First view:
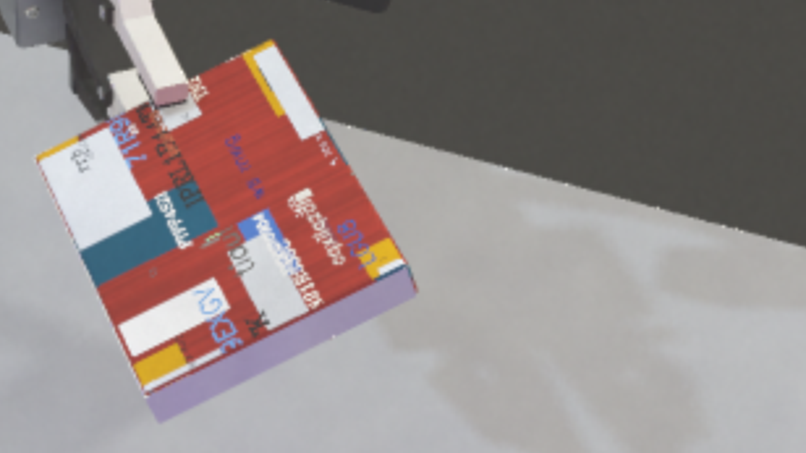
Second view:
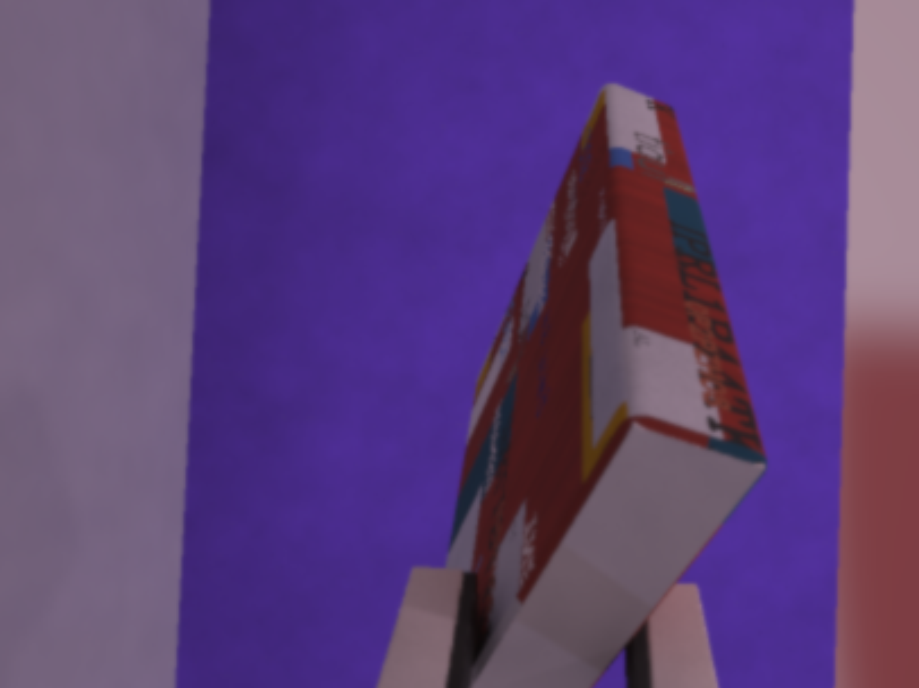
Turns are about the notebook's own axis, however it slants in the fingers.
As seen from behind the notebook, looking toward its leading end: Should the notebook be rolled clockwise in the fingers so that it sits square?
no
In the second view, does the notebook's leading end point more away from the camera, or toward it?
away
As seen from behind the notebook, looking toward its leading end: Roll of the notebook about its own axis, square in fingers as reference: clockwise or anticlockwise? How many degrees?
clockwise, 20°
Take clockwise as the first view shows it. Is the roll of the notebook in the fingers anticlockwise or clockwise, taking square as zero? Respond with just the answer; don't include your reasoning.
anticlockwise
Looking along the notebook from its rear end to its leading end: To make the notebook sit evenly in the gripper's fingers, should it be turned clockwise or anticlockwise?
anticlockwise
